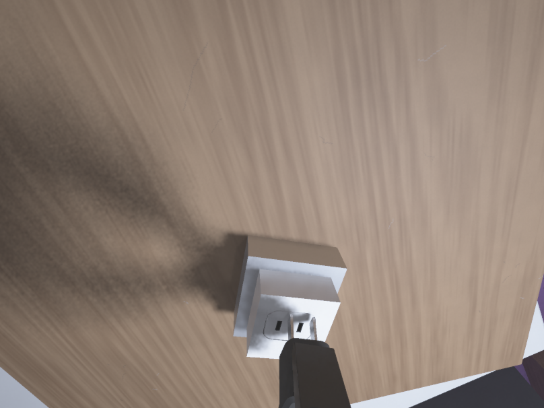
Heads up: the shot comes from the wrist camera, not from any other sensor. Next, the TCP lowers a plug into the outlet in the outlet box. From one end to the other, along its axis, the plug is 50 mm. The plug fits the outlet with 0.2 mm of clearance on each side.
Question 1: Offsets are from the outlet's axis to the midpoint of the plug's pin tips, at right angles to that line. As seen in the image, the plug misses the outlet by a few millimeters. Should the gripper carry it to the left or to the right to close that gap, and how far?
To the left, 7 mm
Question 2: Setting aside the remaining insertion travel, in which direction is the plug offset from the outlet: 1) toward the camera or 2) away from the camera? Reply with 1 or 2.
1
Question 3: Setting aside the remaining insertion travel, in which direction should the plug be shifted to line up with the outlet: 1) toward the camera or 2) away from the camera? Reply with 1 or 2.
2
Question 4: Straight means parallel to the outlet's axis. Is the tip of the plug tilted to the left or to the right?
The tip is tilted to the right.
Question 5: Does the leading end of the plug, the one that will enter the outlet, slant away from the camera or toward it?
toward
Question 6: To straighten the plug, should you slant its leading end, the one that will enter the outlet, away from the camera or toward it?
away
